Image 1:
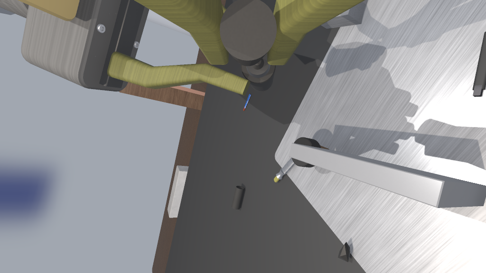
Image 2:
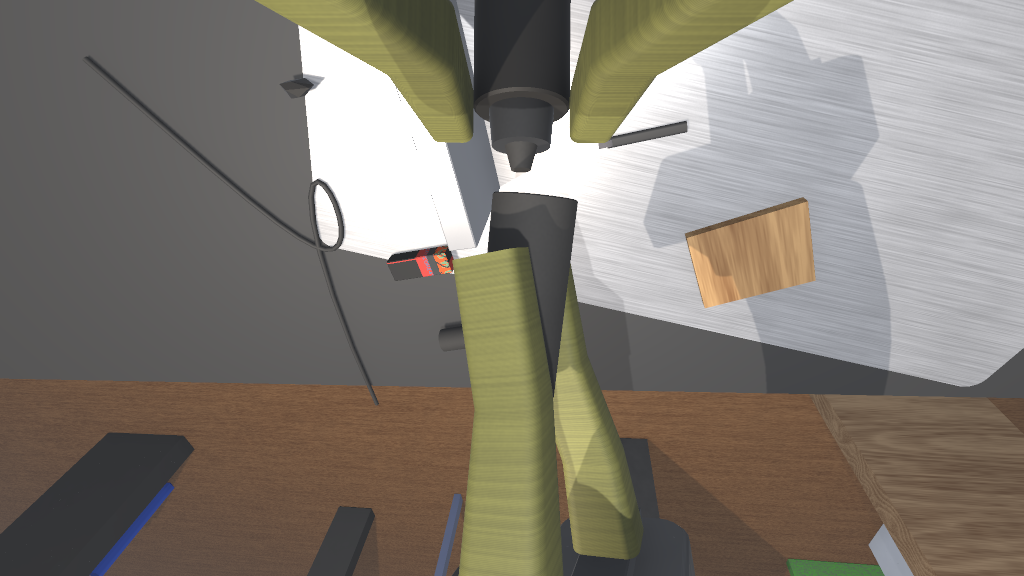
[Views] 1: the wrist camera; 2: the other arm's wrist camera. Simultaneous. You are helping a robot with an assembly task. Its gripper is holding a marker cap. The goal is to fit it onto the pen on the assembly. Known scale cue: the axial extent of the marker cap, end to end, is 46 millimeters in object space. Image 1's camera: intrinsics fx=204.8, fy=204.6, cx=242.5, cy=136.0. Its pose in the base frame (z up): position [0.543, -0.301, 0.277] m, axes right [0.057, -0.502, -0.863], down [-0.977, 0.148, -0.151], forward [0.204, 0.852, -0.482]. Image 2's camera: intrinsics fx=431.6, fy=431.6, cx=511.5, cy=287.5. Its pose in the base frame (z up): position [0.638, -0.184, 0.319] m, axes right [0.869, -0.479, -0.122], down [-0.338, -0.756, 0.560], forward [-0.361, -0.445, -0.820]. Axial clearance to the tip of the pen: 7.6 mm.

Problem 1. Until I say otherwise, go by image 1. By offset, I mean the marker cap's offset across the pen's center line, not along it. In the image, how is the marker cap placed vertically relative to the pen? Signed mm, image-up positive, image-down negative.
+5.5 mm

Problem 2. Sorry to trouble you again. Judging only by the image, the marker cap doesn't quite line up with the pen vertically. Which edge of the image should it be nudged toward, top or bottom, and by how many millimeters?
Bottom, 5.5 mm

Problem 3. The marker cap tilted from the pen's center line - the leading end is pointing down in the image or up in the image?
up

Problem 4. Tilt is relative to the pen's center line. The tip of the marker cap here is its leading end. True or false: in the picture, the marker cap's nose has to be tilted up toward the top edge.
False

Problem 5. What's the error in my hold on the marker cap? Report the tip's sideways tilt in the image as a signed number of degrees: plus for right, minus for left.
-5°

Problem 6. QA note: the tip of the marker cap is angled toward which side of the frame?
Left
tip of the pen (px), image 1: (257, 61)
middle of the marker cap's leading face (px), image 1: (247, 47)
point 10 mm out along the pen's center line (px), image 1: (256, 57)
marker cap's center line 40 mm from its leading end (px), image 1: (248, 33)
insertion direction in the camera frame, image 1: [0.12, -0.15, 0.98]
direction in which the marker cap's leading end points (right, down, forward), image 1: [0.02, -0.29, 0.96]
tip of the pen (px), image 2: (520, 170)
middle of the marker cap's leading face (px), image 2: (535, 196)
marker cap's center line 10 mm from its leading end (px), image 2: (530, 241)
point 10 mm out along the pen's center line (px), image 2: (520, 211)
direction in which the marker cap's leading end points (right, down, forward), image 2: [0.10, -0.98, -0.15]
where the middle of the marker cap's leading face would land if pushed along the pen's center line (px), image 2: (535, 162)
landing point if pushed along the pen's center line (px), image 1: (249, 51)
